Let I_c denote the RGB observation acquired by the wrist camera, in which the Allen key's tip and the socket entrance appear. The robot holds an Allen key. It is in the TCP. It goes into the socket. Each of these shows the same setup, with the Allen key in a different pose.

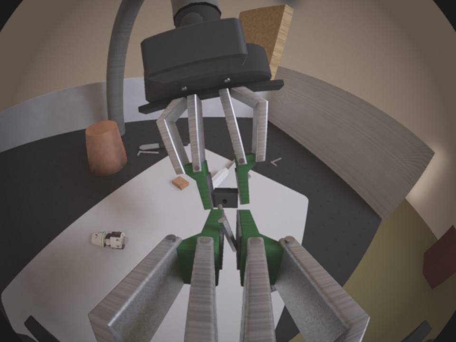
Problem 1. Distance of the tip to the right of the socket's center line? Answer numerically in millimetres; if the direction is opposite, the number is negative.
-3.8

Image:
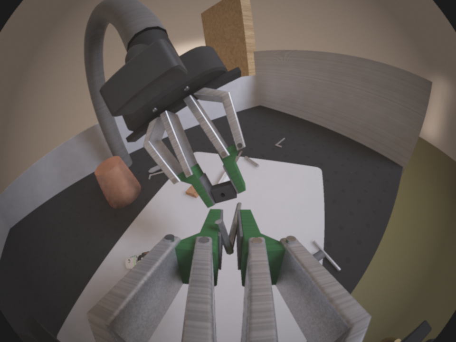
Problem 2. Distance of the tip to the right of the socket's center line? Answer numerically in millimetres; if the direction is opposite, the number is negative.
15.0
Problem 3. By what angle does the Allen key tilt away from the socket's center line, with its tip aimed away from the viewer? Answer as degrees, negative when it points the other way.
-3

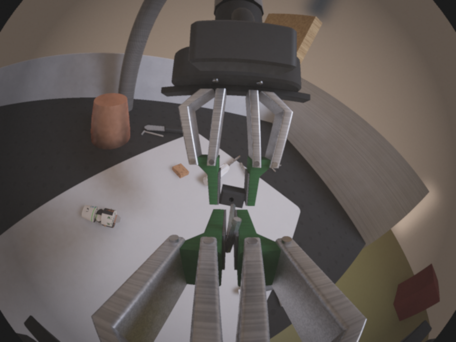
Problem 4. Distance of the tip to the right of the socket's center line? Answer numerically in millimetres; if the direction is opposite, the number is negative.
1.1
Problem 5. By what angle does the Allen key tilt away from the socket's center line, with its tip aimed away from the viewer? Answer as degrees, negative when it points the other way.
1

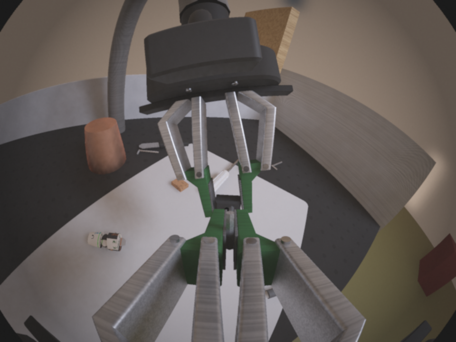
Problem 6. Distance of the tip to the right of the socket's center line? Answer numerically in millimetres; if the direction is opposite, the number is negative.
3.9
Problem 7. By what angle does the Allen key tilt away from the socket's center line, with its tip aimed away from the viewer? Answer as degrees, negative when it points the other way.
4

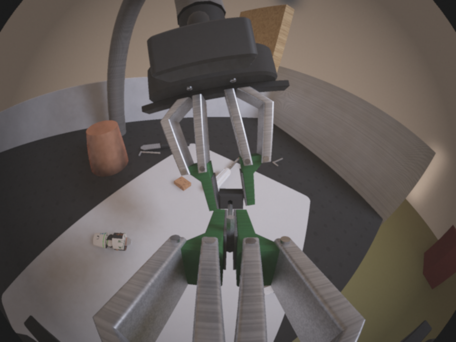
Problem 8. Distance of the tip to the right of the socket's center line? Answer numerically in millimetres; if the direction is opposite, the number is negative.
0.0
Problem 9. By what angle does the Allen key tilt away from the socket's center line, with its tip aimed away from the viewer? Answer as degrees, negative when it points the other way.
0

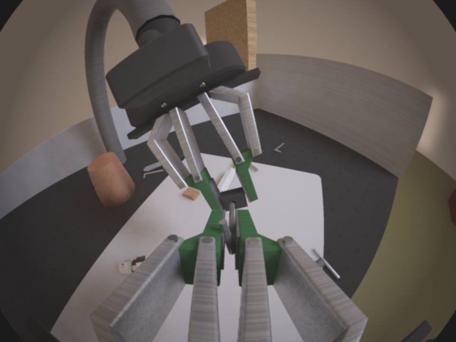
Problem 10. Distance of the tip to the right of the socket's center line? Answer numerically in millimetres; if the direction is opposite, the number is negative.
-1.0
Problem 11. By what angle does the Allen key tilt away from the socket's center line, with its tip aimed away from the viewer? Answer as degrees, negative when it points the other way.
-3

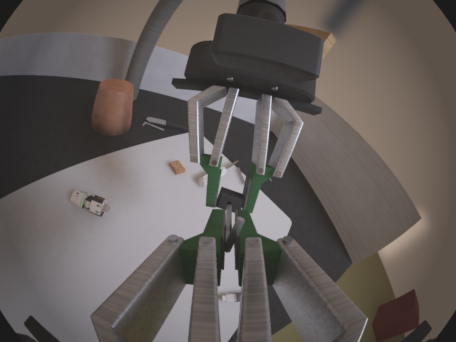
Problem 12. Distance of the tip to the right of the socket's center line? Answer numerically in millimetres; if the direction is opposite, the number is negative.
-0.1
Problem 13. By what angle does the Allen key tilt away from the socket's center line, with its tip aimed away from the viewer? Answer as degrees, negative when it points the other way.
0

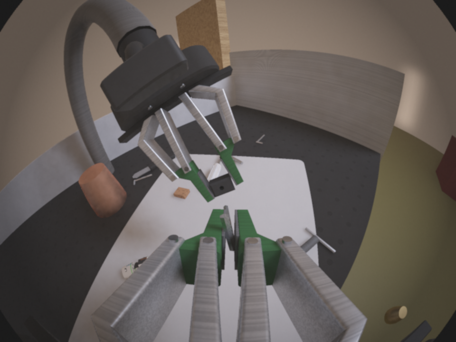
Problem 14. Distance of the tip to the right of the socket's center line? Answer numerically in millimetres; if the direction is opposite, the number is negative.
0.4
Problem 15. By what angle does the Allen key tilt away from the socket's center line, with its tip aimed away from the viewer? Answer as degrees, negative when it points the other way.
3
